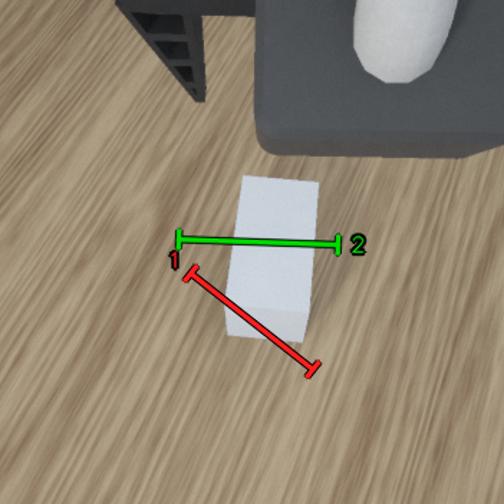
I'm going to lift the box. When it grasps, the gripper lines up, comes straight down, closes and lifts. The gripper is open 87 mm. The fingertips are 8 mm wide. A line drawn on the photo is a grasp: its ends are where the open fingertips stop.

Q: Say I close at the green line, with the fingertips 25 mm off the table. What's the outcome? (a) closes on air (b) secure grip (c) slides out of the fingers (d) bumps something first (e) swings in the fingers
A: b
